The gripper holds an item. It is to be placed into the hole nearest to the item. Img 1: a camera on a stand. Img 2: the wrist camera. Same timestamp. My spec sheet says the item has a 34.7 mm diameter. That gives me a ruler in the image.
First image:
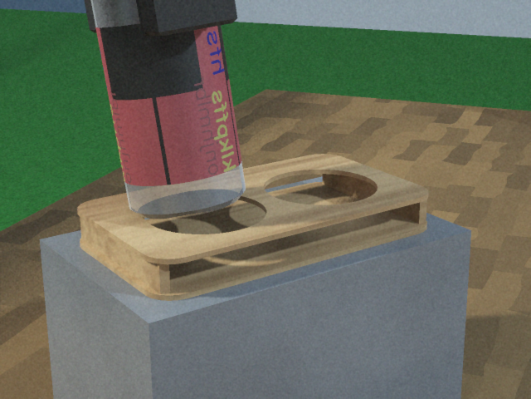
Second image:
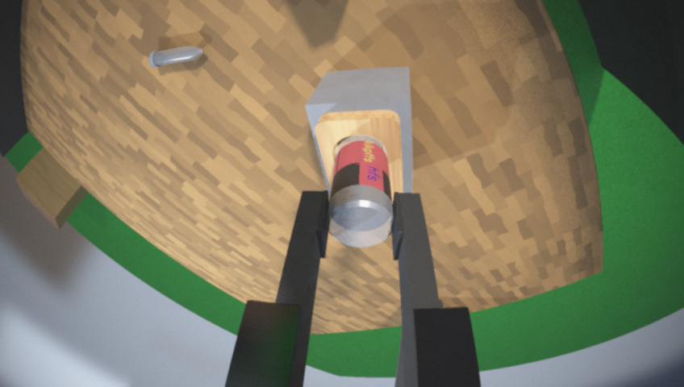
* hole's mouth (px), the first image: (205, 212)
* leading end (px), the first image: (188, 203)
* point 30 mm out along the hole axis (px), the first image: (202, 113)
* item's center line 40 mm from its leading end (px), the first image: (165, 68)
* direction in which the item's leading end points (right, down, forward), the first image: [0.14, 0.96, 0.25]
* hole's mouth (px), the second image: (357, 156)
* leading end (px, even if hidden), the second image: (361, 155)
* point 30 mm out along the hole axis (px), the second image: (350, 185)
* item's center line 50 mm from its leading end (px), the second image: (360, 204)
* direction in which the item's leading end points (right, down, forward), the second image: [0.06, -0.65, 0.76]
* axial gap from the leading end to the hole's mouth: 3 mm
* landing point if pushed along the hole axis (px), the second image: (362, 152)
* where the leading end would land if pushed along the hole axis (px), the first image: (189, 211)
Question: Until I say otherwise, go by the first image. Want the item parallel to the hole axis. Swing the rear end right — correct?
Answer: yes
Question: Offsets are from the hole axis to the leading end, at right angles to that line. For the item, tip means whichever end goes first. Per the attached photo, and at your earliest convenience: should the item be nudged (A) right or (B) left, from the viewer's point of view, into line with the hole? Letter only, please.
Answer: A
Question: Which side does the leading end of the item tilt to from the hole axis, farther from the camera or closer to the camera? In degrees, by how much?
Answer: closer, 5 deg
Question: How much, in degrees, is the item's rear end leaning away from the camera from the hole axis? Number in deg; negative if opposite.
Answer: +5
